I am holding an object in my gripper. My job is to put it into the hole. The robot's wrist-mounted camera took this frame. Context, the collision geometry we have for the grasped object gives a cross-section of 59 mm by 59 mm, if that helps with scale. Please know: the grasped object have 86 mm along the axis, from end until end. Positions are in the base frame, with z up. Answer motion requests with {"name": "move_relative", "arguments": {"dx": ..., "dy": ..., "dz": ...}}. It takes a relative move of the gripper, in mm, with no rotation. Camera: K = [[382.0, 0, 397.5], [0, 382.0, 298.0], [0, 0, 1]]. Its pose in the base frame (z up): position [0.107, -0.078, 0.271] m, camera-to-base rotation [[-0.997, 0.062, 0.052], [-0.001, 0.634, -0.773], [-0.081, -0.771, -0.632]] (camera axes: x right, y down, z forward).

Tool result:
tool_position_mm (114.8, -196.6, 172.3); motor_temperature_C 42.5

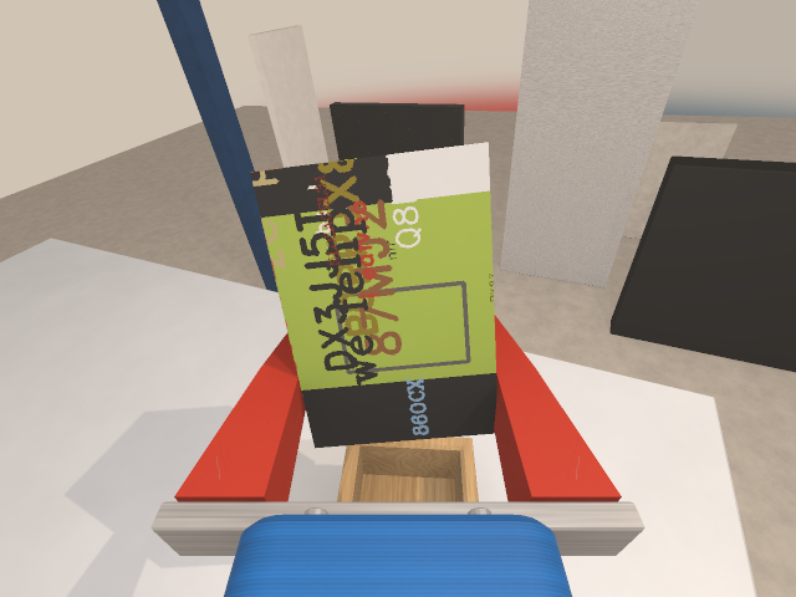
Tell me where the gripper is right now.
(114.8, -196.6, 172.3)
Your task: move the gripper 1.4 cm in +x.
{"name": "move_relative", "arguments": {"dx": 14.0, "dy": 0.0, "dz": 0.0}}
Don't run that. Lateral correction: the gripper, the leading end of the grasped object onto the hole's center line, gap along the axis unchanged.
{"name": "move_relative", "arguments": {"dx": -2.6, "dy": 0.7, "dz": -0.2}}
